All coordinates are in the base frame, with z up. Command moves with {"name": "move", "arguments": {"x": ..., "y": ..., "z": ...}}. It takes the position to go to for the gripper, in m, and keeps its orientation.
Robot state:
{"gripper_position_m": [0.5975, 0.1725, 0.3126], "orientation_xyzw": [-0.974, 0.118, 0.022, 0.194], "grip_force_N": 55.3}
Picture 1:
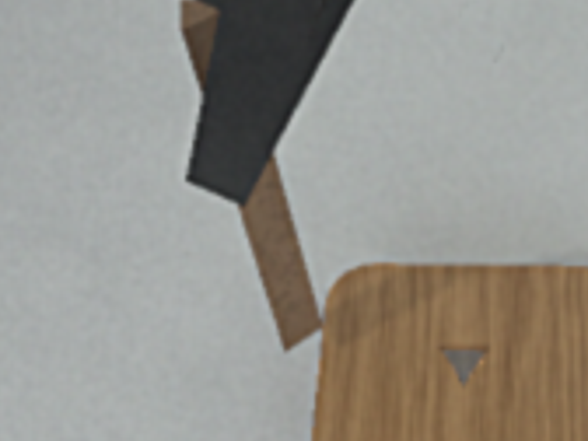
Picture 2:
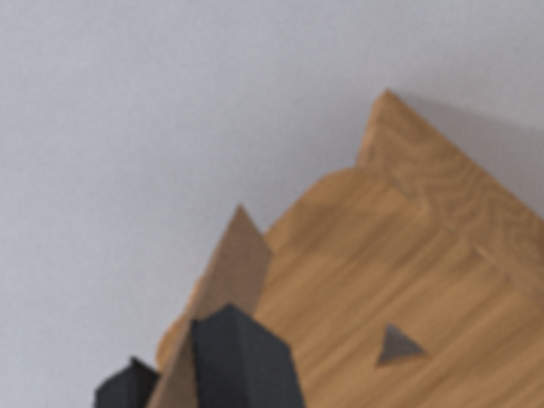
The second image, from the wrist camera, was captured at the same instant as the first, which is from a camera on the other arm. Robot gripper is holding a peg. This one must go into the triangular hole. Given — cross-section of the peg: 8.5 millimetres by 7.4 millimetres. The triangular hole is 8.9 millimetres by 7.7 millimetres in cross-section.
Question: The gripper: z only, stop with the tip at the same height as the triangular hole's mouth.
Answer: {"name": "move", "arguments": {"x": 0.5975, "y": 0.1725, "z": 0.3074}}

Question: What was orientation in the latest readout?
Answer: [-0.974, 0.118, 0.022, 0.194]
